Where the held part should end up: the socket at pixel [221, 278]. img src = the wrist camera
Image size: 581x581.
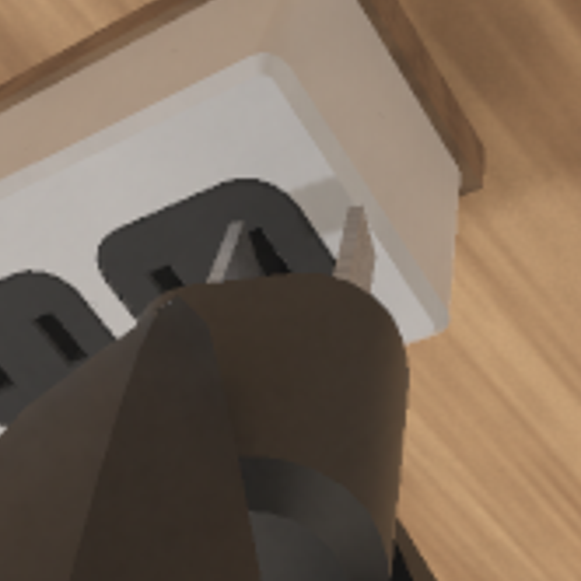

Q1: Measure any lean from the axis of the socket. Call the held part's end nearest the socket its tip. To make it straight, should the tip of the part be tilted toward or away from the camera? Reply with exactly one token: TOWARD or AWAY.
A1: TOWARD

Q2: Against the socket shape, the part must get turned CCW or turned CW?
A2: CCW

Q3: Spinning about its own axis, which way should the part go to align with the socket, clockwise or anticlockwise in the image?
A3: It should go anticlockwise.

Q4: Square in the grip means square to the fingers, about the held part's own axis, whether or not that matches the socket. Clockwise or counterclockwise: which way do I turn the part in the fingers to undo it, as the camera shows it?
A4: counterclockwise

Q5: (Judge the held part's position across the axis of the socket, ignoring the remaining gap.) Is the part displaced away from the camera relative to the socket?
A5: No

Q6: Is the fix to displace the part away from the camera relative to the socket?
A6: Yes

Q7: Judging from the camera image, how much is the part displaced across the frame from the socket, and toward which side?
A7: 7 mm toward the right

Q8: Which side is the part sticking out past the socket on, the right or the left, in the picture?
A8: right

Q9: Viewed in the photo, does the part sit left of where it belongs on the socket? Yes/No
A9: No
